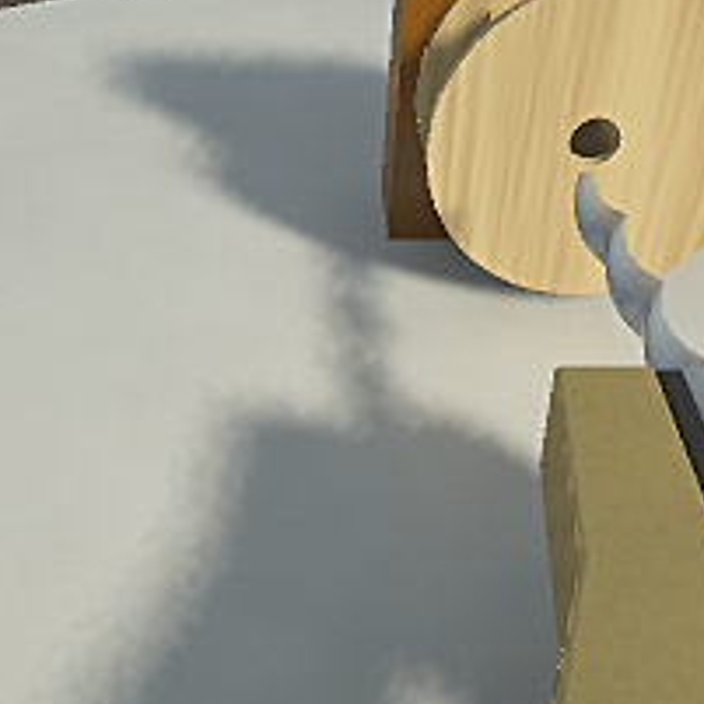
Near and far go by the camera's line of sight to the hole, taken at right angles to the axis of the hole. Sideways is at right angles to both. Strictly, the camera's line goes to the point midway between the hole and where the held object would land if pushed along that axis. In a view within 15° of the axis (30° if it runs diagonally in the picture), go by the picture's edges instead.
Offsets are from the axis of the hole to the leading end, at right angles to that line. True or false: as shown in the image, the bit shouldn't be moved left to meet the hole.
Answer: True
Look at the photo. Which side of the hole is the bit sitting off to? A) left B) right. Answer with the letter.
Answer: A
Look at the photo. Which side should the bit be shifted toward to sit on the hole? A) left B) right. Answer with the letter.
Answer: B
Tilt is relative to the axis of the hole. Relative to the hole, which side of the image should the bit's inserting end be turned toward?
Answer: Right
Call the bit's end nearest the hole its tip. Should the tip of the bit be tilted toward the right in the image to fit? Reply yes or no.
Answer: yes
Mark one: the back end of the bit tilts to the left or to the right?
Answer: right
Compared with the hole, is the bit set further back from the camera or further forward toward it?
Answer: Further forward
